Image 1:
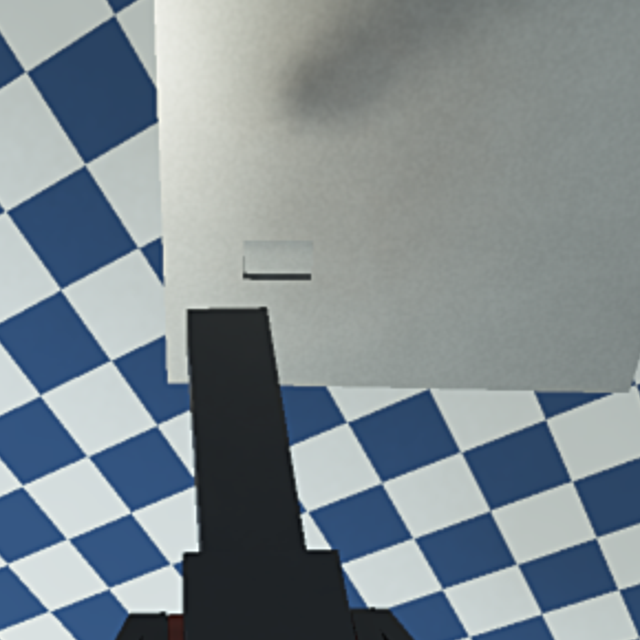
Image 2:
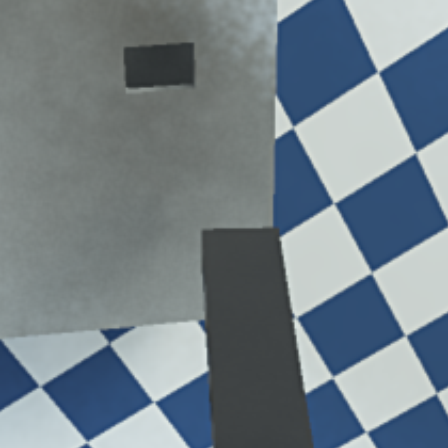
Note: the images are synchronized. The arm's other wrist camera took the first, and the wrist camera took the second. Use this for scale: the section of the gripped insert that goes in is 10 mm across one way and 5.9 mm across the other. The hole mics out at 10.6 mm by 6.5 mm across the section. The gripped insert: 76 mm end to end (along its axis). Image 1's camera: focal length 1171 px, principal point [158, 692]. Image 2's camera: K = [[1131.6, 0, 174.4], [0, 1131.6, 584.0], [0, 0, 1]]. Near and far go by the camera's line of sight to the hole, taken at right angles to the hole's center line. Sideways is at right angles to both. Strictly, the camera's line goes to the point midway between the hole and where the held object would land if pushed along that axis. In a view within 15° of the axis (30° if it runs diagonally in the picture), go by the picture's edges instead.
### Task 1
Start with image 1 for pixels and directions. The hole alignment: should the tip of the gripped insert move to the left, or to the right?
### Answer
Right
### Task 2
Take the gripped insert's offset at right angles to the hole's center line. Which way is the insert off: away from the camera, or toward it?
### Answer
toward
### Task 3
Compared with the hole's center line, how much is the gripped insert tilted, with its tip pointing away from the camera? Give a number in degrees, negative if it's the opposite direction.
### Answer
+3.9
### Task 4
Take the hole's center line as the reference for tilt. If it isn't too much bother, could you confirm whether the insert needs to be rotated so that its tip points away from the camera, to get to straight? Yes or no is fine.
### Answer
No
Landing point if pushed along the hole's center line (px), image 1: [240, 186]
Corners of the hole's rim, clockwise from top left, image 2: [123, 47], [194, 42], [195, 88], [126, 93]
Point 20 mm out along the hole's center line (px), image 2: [175, 114]
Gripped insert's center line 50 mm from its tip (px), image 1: [254, 584]
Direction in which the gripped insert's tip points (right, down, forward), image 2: [-0.01, -0.71, 0.70]
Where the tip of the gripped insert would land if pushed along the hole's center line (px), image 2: [200, 142]
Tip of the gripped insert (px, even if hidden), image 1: [226, 328]
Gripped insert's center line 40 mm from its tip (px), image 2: [259, 435]
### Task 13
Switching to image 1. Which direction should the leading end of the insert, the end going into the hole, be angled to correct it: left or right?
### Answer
right
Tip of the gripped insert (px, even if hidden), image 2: [239, 247]
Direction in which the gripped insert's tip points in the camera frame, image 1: [-0.01, -0.71, 0.70]
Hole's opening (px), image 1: [277, 260]
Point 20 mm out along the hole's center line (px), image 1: [273, 332]
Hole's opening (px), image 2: [159, 68]
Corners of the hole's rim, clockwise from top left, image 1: [243, 239], [313, 240], [310, 280], [242, 279]
